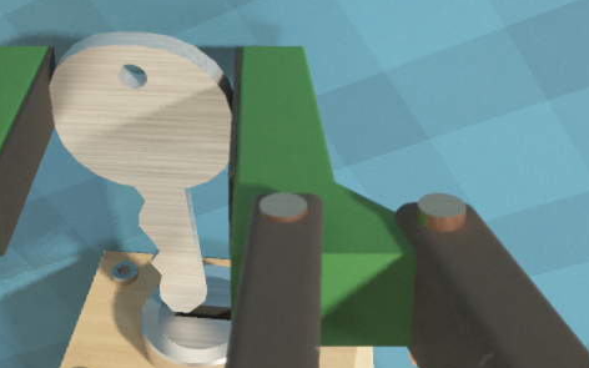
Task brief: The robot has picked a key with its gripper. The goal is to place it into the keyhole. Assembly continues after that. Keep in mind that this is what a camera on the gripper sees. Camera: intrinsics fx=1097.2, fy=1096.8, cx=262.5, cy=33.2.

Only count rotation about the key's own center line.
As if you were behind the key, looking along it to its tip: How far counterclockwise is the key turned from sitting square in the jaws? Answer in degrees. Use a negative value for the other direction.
-10

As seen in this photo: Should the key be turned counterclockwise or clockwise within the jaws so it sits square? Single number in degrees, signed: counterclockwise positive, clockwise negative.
10
